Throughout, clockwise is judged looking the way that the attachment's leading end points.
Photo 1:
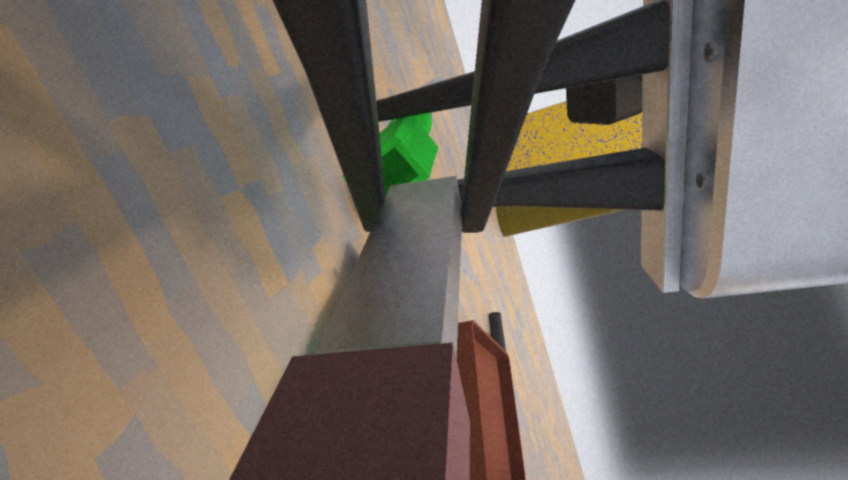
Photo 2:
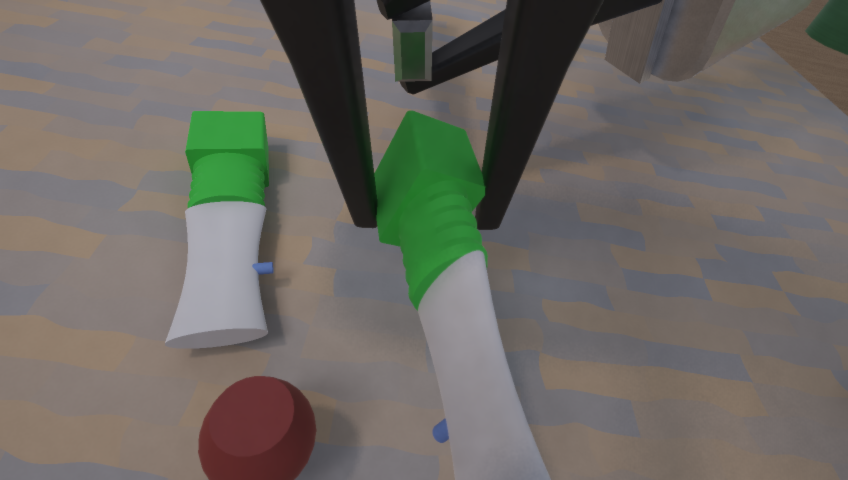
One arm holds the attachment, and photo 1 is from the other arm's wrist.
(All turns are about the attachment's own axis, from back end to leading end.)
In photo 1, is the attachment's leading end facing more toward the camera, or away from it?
Toward

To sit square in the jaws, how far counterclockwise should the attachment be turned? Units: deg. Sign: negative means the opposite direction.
27
